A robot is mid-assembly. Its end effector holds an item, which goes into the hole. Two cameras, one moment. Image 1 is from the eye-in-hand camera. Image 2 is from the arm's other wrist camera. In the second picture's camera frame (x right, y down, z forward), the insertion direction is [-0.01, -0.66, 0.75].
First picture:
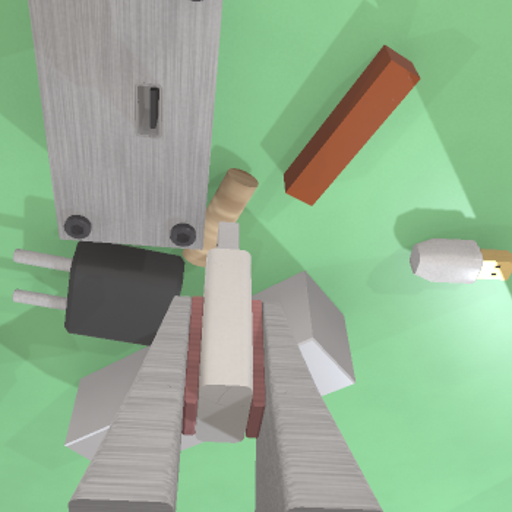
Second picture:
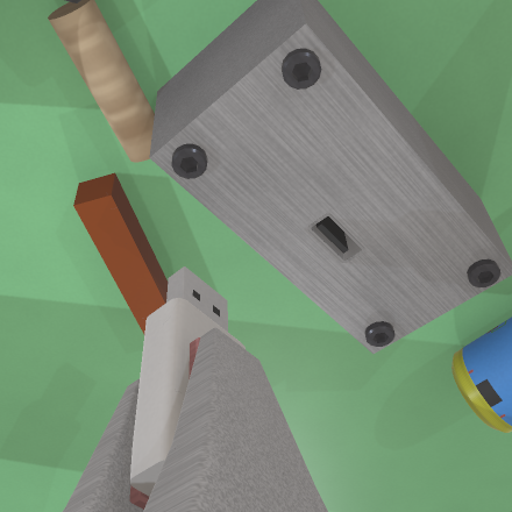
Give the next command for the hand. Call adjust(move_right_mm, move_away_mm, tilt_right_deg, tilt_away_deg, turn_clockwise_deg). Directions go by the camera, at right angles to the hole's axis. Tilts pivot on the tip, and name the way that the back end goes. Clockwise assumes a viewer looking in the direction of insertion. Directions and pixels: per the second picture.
adjust(28.6, 5.7, 0, 1, 0)
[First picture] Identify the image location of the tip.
[226, 241]
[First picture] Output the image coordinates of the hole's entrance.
[148, 111]
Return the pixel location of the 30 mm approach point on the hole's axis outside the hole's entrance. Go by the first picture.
[130, 189]
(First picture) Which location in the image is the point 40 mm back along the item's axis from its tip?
[223, 389]
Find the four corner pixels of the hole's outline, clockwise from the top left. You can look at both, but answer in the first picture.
[137, 85], [159, 87], [158, 135], [138, 133]
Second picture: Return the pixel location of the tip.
[198, 289]
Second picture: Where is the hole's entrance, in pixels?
[336, 238]
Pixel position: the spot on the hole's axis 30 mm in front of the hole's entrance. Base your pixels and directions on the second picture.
[358, 339]
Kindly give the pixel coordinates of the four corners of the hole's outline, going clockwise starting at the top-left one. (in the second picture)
[310, 228], [328, 215], [362, 249], [344, 261]
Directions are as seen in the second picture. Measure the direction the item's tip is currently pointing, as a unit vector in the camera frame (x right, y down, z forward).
[0.00, -0.66, 0.75]
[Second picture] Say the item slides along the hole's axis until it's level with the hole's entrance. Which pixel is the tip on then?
[199, 231]
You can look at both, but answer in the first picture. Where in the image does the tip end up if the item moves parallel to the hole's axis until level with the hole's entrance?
[228, 194]
